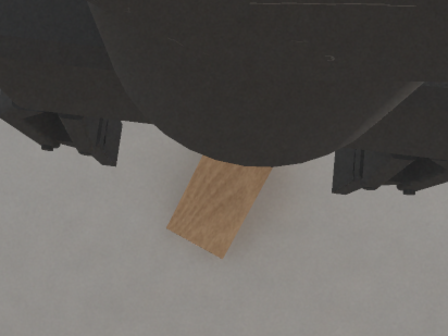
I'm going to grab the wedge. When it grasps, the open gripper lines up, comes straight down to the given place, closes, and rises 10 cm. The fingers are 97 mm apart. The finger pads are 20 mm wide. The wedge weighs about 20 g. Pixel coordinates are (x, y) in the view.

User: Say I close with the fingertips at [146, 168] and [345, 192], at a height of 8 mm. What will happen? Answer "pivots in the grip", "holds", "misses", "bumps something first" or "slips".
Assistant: holds
